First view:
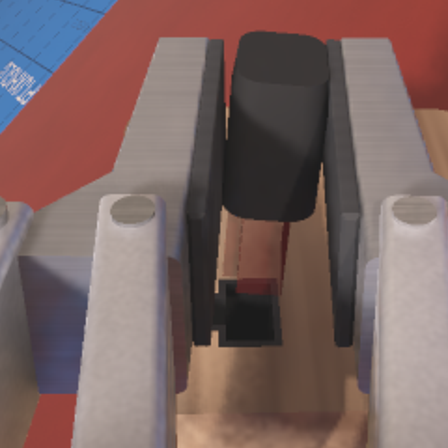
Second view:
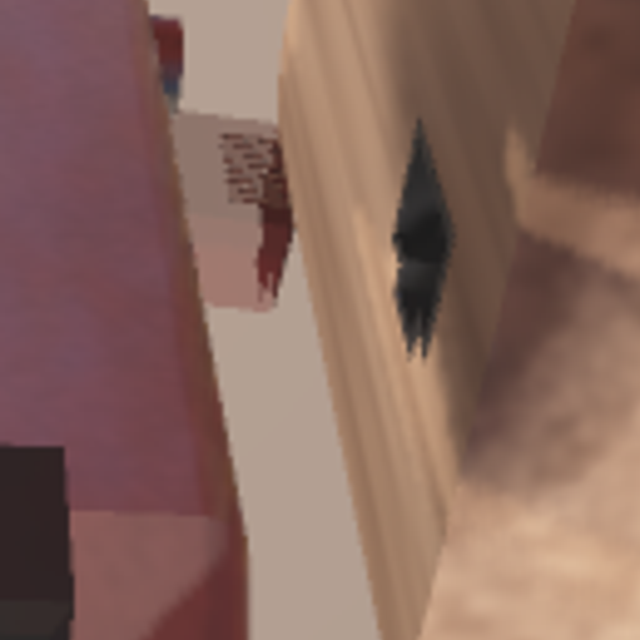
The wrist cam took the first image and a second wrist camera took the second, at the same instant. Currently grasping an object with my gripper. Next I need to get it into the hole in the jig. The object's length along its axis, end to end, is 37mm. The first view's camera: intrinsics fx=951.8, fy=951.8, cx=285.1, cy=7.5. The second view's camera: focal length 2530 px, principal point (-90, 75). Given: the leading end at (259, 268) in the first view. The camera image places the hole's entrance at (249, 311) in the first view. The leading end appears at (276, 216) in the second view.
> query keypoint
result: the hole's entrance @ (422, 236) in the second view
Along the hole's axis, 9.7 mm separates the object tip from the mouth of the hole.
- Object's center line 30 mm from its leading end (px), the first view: (278, 100)
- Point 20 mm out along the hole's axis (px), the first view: (253, 209)
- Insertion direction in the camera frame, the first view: [-0.05, 0.90, 0.44]
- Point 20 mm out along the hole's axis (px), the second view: (111, 208)
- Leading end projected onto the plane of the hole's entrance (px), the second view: (428, 230)
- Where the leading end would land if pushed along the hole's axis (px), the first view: (257, 316)

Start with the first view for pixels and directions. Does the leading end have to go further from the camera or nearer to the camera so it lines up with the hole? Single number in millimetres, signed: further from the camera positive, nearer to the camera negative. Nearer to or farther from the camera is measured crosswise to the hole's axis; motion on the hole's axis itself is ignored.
+1.0

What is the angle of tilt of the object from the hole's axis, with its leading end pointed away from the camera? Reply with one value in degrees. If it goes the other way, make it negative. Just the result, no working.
0

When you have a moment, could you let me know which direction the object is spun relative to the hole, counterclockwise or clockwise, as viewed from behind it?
Clockwise

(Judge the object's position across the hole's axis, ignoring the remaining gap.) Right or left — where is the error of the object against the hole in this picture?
Right
